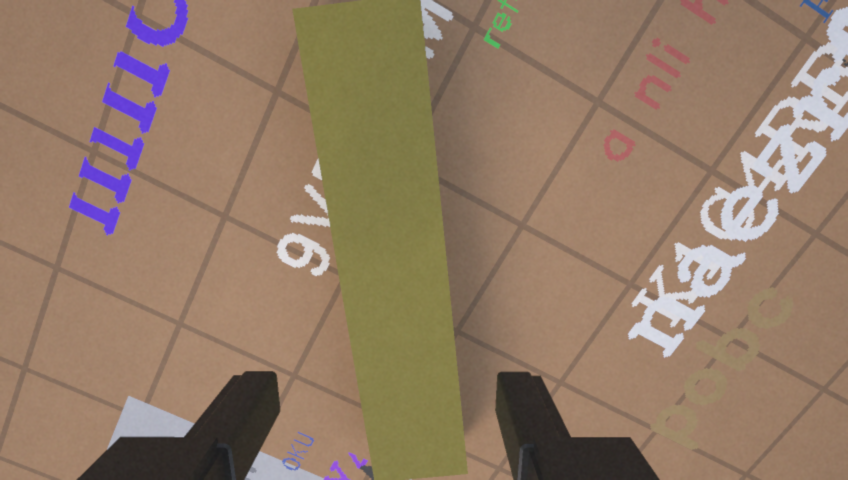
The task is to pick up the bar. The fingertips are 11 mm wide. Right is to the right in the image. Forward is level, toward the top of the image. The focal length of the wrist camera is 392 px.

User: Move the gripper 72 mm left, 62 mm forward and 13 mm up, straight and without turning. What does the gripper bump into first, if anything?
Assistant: Nothing

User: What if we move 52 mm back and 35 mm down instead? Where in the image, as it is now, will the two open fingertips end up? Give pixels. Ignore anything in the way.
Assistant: (322, 449) and (474, 449)

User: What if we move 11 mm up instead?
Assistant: (264, 418) and (503, 418)

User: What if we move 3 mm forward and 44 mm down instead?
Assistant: (318, 314) and (476, 315)

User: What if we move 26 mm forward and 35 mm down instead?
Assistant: (307, 266) and (481, 267)

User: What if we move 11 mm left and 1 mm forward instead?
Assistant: (240, 390) and (456, 390)

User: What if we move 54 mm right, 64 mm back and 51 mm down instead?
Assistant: (453, 444) and (589, 444)

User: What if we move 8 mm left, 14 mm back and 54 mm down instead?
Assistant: (309, 342) and (452, 342)
